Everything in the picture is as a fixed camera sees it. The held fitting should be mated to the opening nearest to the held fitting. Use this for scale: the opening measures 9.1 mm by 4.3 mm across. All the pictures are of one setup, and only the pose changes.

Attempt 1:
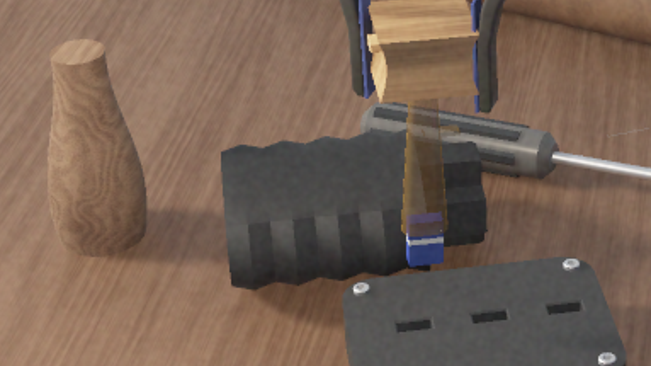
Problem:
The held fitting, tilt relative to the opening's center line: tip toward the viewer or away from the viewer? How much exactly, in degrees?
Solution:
away, 2 deg
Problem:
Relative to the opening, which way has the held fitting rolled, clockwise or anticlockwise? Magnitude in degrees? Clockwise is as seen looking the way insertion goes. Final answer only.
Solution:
anticlockwise, 1 deg
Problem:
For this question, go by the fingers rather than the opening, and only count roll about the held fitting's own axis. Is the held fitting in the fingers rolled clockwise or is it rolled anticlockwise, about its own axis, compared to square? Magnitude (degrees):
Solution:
anticlockwise, 29 deg
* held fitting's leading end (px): [425, 260]
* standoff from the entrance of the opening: 20.6 mm

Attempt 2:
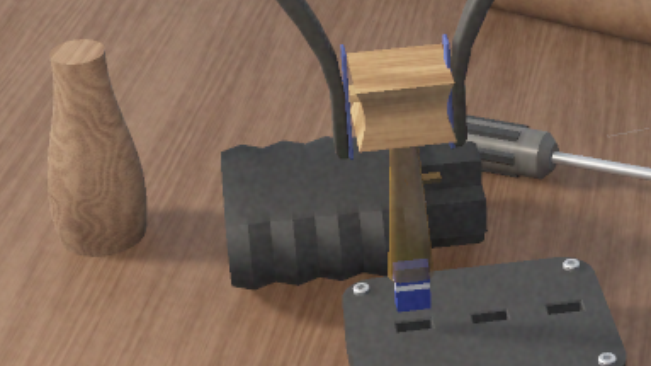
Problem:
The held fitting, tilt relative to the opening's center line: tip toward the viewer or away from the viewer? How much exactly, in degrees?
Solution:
0 deg
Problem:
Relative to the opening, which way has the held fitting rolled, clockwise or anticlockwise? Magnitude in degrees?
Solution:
0 deg
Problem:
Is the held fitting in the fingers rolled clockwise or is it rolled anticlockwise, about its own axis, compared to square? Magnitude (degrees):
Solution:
0 deg
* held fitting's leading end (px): [413, 306]
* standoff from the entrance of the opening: 5.7 mm

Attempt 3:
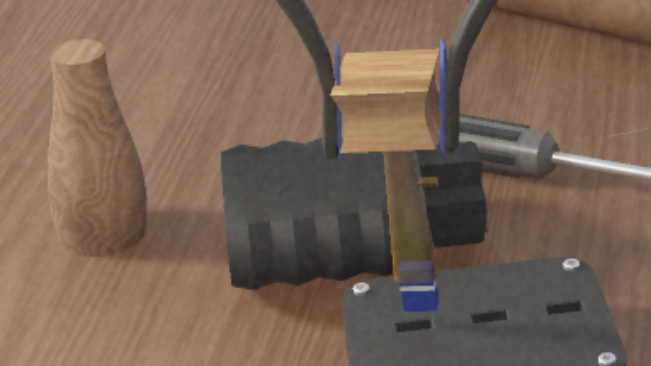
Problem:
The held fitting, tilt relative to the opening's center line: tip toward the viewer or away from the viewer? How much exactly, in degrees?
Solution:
0 deg
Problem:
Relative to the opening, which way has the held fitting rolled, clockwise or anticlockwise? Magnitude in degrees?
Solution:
clockwise, 16 deg
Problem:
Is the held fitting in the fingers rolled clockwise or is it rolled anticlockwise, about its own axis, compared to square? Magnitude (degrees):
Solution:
clockwise, 16 deg
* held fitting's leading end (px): [421, 306]
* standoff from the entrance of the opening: 5.1 mm

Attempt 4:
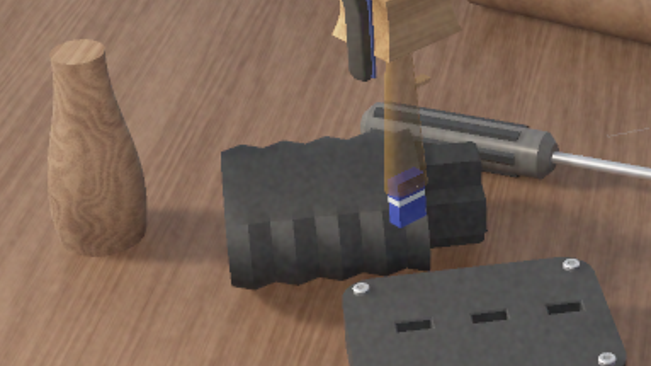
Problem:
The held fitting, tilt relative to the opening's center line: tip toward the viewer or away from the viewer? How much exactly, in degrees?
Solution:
0 deg
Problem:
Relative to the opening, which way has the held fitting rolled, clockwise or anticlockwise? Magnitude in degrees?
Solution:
anticlockwise, 34 deg
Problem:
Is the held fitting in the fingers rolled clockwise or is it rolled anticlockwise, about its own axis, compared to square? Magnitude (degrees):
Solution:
clockwise, 10 deg
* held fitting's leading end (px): [408, 219]
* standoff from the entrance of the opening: 27.8 mm

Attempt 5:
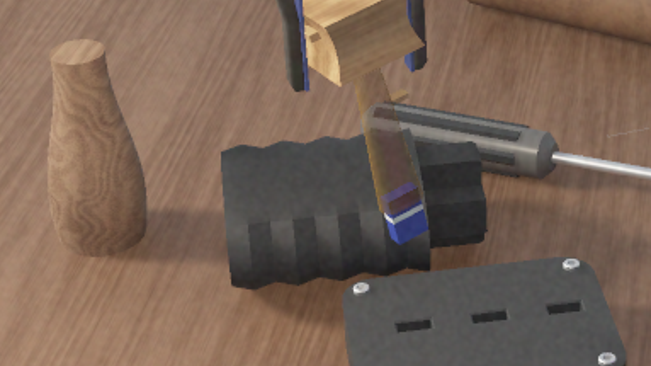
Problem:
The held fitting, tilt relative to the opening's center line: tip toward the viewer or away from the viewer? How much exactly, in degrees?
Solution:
away, 1 deg
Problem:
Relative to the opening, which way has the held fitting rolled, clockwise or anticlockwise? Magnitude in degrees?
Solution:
anticlockwise, 23 deg
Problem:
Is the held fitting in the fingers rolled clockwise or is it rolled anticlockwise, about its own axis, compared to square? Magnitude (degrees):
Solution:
anticlockwise, 14 deg
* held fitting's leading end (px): [410, 234]
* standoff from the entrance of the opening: 28.8 mm

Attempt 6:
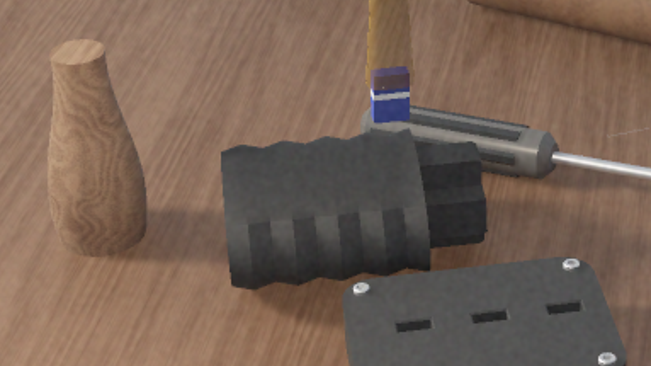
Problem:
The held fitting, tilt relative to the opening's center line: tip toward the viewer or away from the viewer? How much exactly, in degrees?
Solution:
0 deg
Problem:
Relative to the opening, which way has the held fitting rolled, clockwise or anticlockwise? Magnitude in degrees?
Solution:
anticlockwise, 5 deg
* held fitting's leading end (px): [390, 118]
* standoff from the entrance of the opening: 62.1 mm
